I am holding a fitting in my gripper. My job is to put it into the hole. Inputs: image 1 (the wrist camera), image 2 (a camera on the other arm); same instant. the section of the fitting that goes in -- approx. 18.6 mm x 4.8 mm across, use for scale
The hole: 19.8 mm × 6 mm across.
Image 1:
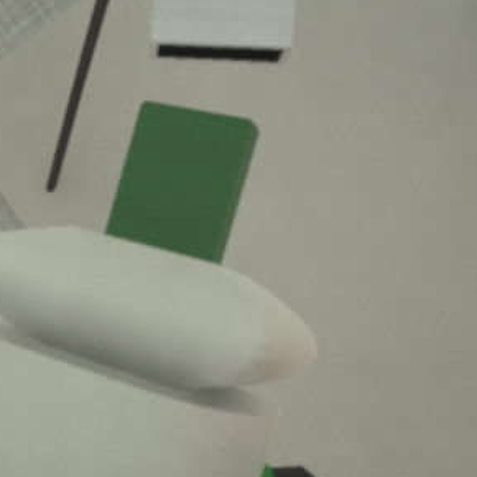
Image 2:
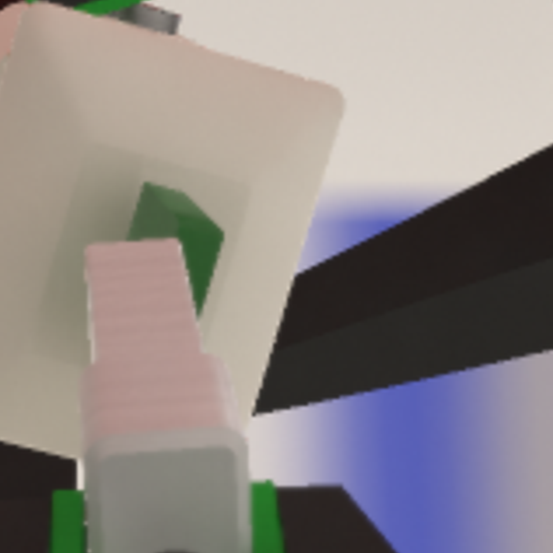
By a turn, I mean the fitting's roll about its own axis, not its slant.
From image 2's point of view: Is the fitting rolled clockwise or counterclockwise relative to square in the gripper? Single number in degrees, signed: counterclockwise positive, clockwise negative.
-27
